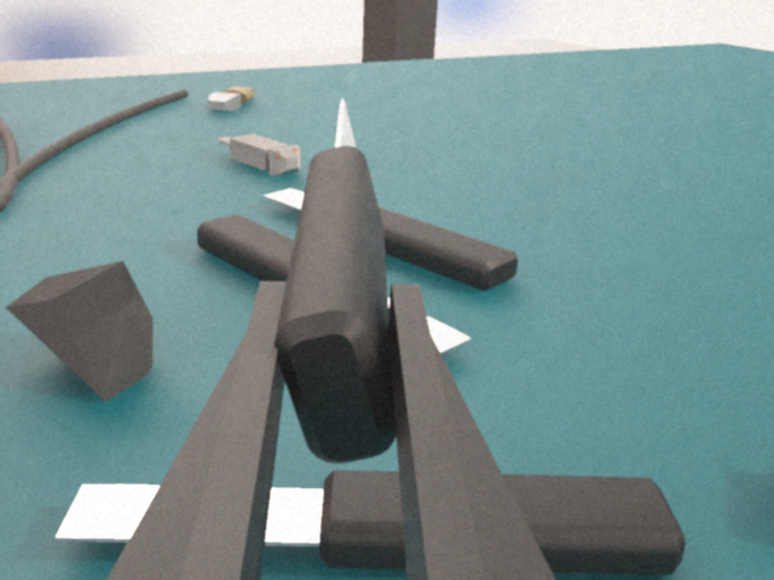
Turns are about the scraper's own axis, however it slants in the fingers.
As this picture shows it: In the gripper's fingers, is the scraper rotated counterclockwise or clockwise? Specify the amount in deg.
counterclockwise, 16°

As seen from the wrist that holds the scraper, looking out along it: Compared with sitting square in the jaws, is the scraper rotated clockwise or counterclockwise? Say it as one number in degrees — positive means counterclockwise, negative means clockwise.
+16
